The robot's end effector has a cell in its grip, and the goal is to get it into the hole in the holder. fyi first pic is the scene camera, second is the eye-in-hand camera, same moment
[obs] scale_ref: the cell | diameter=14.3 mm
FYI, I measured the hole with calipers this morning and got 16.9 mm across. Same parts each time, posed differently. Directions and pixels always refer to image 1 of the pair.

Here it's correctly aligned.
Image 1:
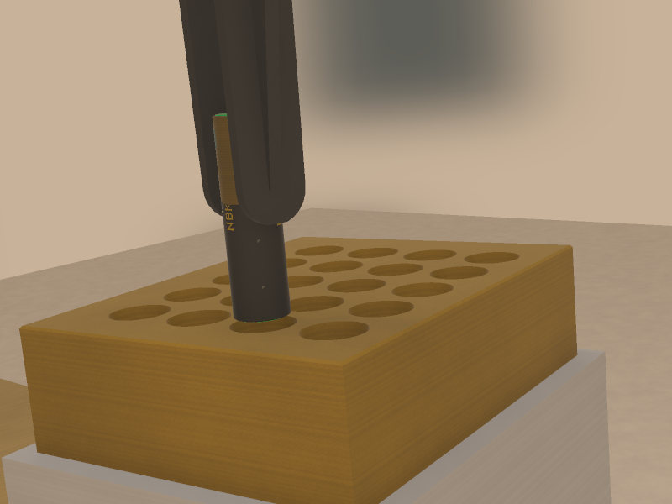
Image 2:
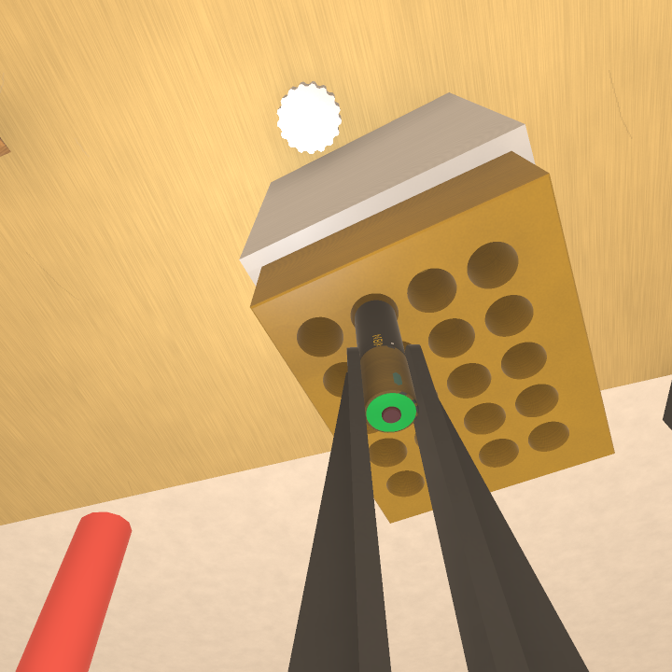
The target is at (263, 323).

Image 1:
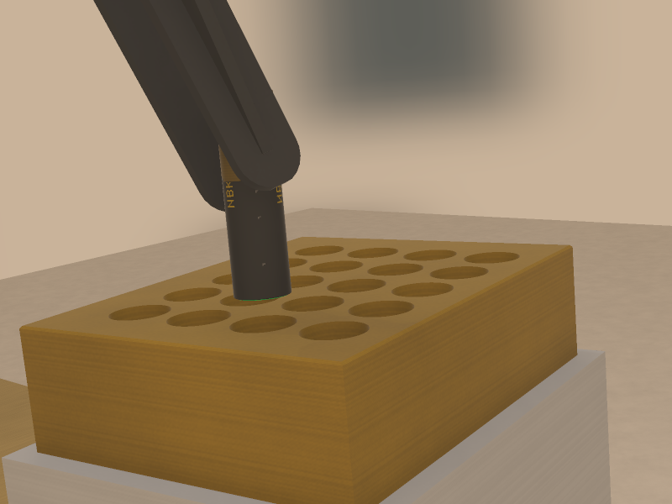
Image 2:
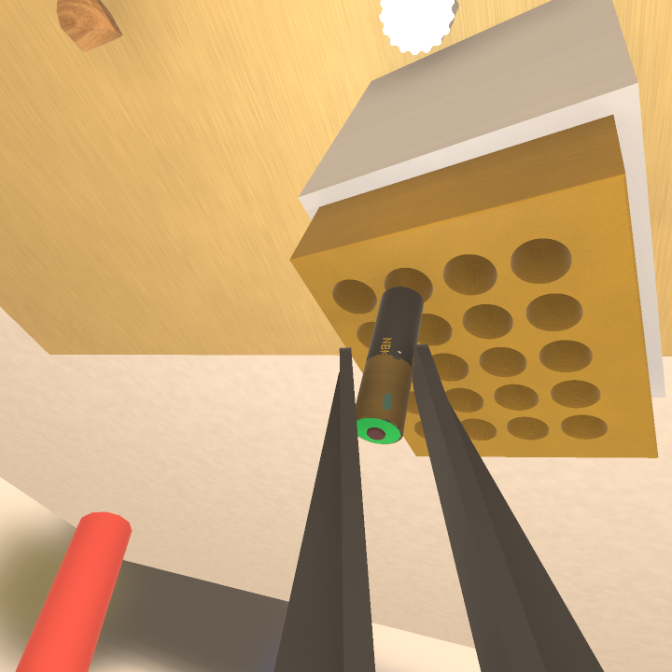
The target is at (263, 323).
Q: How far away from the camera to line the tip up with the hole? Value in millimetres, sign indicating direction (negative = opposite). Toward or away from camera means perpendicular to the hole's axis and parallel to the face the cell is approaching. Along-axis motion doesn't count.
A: 0.4
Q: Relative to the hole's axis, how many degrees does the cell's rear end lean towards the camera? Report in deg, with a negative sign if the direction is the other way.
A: -4
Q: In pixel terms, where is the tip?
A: (262, 295)
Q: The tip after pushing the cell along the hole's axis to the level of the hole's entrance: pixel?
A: (265, 324)
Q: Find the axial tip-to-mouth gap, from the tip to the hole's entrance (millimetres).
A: 7.2 mm

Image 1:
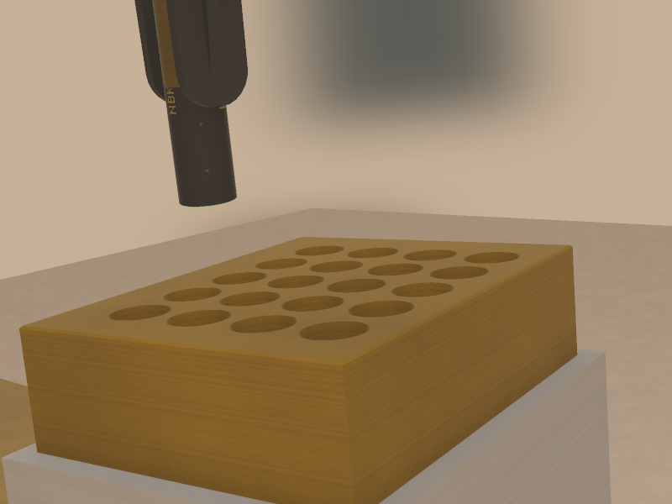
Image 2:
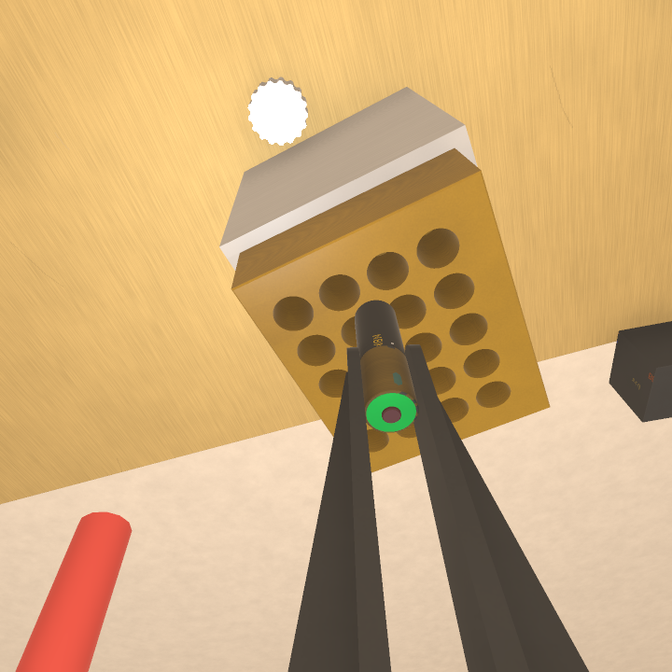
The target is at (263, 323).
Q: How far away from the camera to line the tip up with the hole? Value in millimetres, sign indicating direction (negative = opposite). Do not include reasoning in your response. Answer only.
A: -6.3
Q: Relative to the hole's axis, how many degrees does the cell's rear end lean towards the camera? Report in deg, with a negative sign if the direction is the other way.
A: 4
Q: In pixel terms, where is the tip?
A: (208, 201)
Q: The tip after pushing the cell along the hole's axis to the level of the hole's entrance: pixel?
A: (221, 322)
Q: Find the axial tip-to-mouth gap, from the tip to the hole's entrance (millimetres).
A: 31.0 mm
